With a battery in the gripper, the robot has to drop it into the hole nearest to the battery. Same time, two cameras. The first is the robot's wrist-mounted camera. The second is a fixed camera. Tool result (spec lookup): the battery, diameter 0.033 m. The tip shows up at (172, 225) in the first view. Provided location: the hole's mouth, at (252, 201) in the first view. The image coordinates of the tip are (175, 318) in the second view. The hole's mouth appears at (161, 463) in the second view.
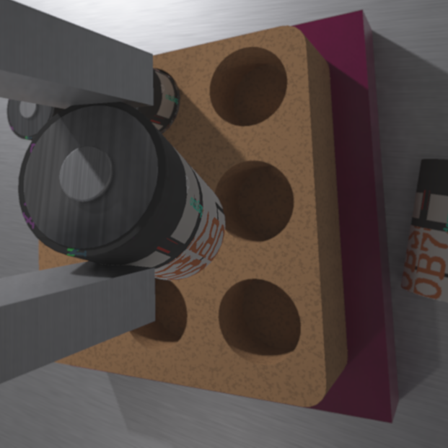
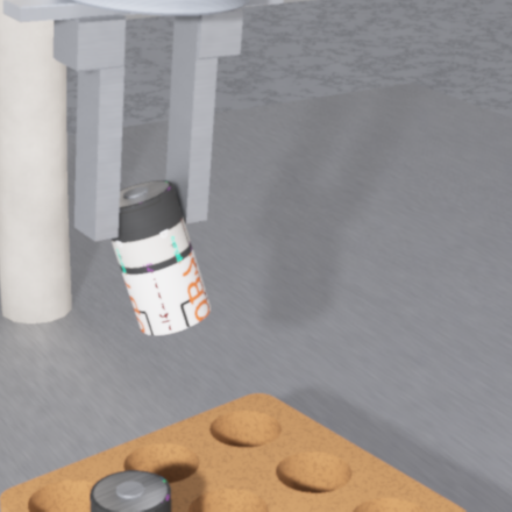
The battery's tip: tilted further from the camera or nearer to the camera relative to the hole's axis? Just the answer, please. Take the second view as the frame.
nearer
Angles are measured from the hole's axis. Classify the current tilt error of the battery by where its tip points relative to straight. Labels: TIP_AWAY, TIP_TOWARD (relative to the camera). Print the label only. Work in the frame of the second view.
TIP_TOWARD
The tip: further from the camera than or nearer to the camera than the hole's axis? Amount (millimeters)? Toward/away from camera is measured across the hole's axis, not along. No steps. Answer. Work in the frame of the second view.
5 mm further
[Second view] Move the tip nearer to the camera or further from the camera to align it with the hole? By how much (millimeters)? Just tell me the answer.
5 mm nearer
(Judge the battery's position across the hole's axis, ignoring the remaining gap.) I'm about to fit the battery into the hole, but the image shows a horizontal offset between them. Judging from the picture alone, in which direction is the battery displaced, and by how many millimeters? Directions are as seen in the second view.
Right, 8 mm.
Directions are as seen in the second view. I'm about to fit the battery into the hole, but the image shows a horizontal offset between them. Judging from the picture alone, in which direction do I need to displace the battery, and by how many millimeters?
Left, 8 mm.
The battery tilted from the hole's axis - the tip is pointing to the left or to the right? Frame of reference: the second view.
right
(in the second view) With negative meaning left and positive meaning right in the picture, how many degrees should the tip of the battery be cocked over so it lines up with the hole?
-16°
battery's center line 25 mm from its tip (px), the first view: (145, 209)
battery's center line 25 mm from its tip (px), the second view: (159, 268)
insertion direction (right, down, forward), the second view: [-0.02, 0.93, 0.37]
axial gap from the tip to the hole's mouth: 73 mm
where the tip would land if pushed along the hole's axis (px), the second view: (178, 457)
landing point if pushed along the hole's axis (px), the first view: (251, 222)
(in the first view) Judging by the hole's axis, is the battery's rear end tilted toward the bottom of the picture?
no
